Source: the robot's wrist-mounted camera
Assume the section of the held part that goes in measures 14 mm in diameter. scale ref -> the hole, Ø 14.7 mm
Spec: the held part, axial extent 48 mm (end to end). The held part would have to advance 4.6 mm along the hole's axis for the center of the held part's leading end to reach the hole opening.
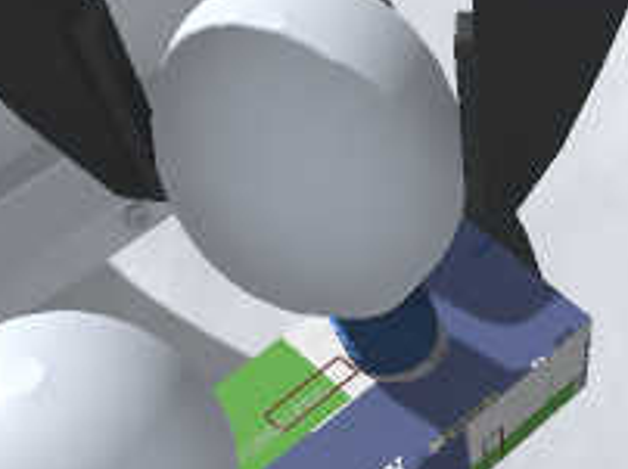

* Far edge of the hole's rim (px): [388, 299]
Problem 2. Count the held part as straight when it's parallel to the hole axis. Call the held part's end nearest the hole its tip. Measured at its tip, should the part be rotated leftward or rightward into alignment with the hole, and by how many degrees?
Leftward, 7°
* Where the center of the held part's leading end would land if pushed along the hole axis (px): [396, 354]
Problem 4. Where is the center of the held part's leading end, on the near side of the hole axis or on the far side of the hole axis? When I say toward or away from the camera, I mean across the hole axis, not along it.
Near side
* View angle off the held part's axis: 36 degrees
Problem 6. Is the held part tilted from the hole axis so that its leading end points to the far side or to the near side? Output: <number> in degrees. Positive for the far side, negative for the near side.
4
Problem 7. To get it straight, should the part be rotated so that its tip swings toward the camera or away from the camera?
Toward the camera
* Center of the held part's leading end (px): [391, 333]
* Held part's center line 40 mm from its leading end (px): [291, 98]
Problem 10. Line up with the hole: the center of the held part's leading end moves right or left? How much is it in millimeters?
Right, 0.5 mm
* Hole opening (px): [396, 340]
